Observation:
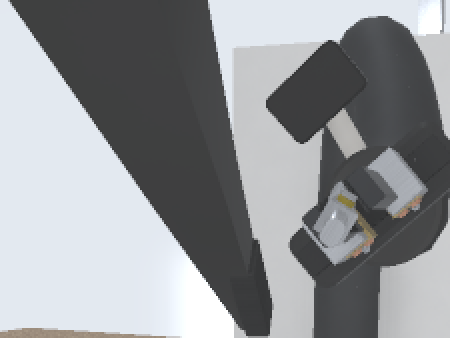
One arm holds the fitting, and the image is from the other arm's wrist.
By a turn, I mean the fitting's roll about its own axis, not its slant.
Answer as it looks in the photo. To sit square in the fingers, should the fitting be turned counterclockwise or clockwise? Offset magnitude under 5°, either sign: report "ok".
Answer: clockwise
